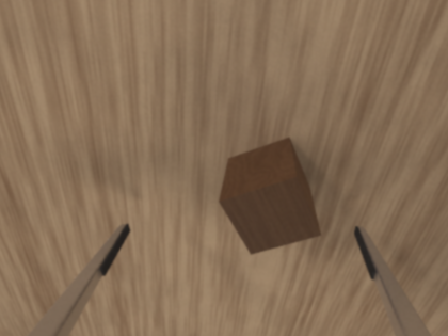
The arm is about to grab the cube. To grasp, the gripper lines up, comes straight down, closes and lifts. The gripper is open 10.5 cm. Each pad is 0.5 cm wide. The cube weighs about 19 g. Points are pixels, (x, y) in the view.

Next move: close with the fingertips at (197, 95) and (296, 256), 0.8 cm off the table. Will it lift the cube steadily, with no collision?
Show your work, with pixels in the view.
Way in: clear.
The fingers overlap it by 2.4 cm from their tips.
Width at the pads: 3.1 cm
Once gripped, the pads press on it head-on.
Weight: about 19 g
Center of mass: (270, 193), 0.8 cm horizontally from the middle of where it's gripped
The pads can hold that.
Answer: Yes
